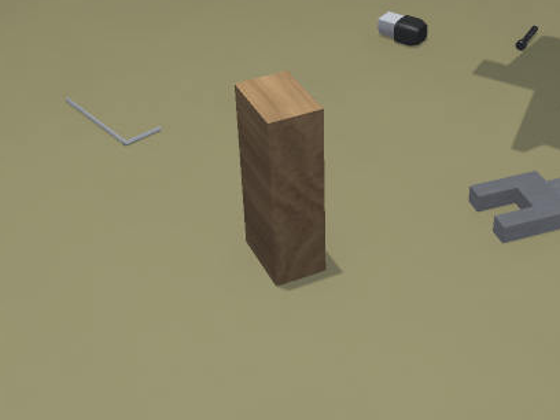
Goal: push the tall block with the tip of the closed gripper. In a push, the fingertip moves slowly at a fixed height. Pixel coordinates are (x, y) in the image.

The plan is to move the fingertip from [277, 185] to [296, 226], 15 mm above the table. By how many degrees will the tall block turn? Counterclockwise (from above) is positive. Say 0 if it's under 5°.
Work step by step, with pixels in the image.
In the image, it goes mostly down.
The center of mass is at [281, 180]. Projected to the push's height, it's at [284, 234].
The push's line passes right of the center of mass.
Pushing down, right of the center of mass, turns it clockwise.
Answer: -24
